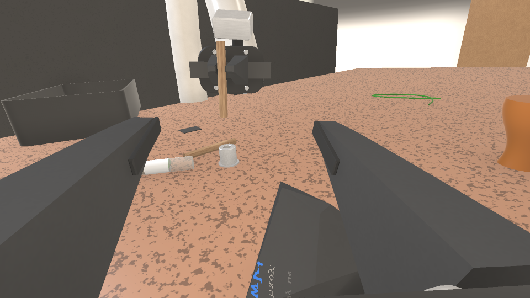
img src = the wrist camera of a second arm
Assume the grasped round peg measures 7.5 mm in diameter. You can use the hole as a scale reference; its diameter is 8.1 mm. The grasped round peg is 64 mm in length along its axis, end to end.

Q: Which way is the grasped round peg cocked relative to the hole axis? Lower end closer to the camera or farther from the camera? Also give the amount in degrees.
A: 4° closer

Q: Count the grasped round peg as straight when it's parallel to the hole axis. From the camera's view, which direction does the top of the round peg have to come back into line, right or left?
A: Left

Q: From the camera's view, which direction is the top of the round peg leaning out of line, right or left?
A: Right

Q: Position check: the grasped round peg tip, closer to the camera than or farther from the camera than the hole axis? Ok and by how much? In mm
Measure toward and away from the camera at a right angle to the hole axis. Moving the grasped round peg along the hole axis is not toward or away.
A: Unclear from this view: probably between 10.0 mm closer and 3.0 mm farther. A closer look or another angle would help.

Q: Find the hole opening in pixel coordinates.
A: (227, 146)

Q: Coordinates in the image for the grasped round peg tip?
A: (223, 116)

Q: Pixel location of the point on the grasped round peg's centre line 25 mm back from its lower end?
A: (222, 88)

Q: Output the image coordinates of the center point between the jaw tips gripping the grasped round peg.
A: (220, 68)

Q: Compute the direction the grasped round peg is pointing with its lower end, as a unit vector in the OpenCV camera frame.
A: [-0.01, 0.96, 0.29]

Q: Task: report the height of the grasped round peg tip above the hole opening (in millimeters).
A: 29.6

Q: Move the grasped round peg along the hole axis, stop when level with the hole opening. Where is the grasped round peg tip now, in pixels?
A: (227, 146)

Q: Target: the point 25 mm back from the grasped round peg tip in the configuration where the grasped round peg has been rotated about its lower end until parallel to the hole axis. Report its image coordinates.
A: (220, 89)

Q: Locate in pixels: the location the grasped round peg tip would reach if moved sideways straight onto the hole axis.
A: (223, 116)
